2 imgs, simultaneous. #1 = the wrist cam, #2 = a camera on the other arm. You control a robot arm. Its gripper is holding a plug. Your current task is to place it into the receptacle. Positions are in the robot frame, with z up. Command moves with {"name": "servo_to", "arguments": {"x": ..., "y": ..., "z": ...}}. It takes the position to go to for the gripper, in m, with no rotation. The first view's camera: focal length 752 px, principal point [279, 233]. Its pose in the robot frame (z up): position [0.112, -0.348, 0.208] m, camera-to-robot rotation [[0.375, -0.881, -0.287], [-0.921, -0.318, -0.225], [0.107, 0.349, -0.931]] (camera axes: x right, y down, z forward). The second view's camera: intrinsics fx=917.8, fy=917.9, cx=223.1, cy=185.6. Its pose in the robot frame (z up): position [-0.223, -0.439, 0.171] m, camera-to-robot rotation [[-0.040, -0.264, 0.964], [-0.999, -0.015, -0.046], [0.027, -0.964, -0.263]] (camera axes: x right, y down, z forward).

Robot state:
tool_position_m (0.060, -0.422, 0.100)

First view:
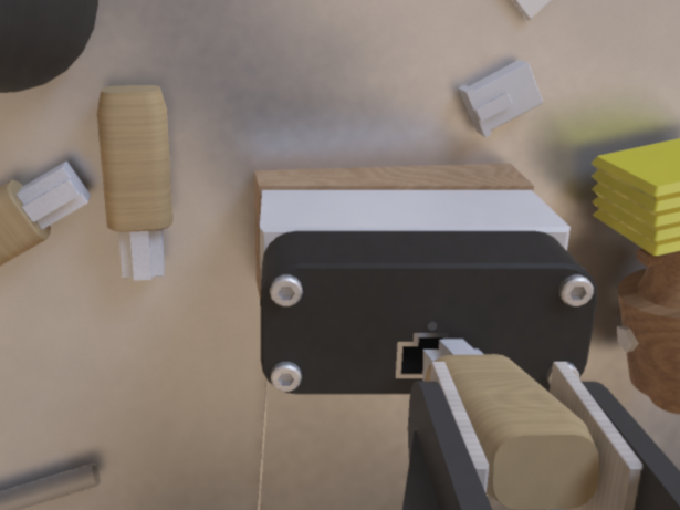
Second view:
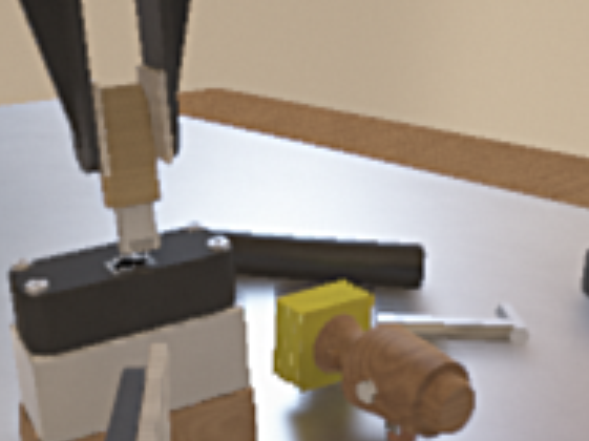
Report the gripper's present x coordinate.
0.060
